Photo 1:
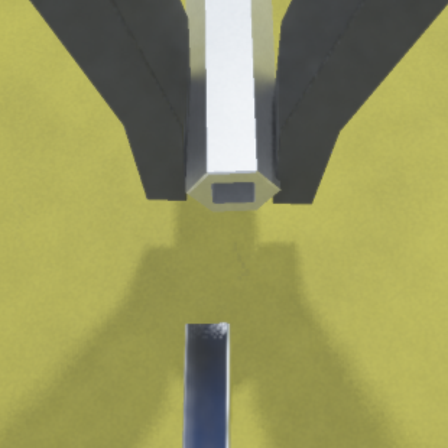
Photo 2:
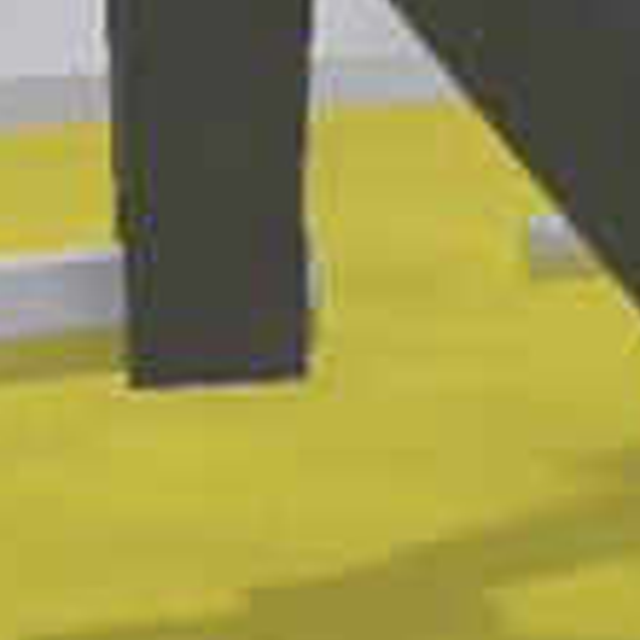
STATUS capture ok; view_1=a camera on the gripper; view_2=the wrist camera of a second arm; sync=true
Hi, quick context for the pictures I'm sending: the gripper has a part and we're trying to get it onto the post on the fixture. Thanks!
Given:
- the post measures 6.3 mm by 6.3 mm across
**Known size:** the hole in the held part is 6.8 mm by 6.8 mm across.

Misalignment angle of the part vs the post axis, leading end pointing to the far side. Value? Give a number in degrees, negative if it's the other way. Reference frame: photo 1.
-1

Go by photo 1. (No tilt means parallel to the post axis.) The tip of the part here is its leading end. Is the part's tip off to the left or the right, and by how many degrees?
The right, 2°

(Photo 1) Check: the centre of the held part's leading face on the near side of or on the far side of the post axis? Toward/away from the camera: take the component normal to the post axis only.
Far side

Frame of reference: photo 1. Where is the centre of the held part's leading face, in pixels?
x=233, y=192

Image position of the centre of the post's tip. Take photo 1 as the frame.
x=208, y=331

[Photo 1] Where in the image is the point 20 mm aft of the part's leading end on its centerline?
x=230, y=86

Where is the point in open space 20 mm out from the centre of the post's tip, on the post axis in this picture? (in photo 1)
x=210, y=206

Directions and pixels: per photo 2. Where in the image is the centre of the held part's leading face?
x=310, y=286

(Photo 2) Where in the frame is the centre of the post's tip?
x=524, y=249

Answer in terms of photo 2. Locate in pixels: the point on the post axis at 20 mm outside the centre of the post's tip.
x=348, y=261

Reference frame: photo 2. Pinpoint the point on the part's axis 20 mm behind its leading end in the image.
x=134, y=305

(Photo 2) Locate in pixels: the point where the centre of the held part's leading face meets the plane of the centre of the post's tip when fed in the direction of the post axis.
x=518, y=272

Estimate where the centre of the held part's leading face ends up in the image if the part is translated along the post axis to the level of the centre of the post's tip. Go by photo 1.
x=232, y=338

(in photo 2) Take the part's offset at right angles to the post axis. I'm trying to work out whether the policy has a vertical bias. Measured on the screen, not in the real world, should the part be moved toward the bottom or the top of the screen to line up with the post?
Top
